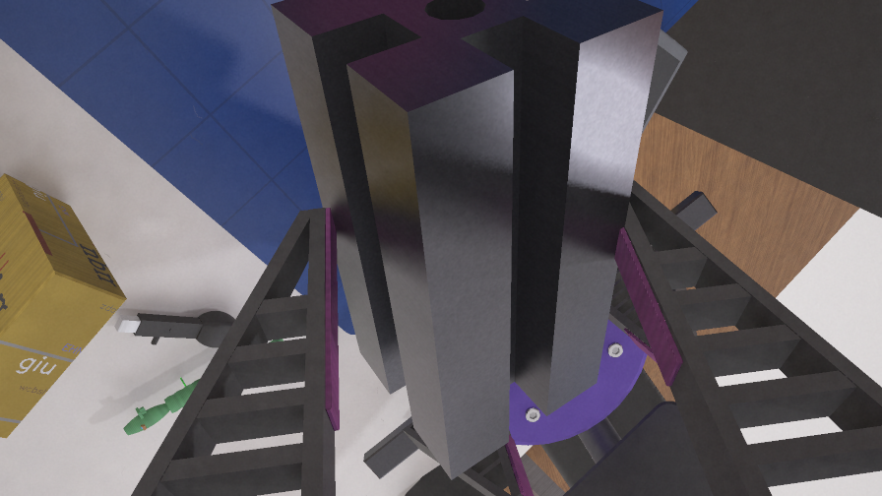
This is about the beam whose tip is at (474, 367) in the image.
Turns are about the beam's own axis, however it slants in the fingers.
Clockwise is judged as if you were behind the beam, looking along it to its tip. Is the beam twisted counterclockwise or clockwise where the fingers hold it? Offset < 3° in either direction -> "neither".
Counterclockwise
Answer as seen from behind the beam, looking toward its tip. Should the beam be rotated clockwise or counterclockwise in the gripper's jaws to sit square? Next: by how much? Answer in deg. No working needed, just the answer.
27° clockwise
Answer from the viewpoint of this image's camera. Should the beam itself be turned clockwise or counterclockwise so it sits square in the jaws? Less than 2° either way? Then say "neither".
Clockwise
